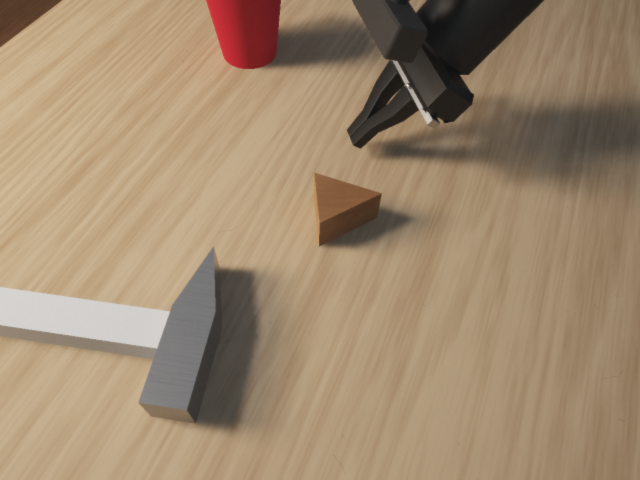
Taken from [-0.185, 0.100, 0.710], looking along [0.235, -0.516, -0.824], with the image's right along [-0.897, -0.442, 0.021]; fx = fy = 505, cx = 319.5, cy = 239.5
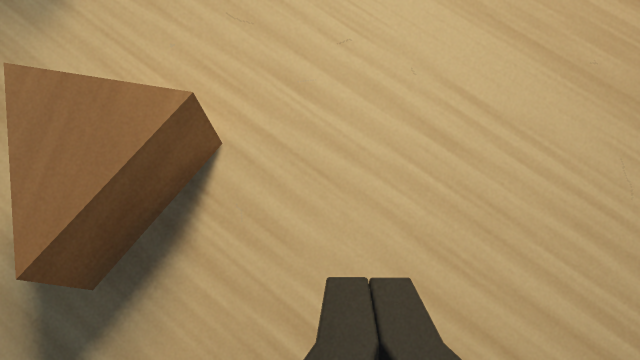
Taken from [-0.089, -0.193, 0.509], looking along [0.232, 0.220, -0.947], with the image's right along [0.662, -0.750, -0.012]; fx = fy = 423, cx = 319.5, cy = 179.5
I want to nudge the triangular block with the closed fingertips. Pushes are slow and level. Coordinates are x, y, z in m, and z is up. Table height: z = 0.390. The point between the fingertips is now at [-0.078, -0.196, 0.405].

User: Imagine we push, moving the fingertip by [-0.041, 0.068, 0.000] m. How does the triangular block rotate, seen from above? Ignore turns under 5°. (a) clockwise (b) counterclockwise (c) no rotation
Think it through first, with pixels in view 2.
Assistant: The push goes from [368, 295] to [52, 235].
In view 2, it goes mostly left.
The center of mass is at [105, 161].
The push's line passes below the center of mass.
Pushing left, below the center of mass, turns it clockwise.
Answer: a
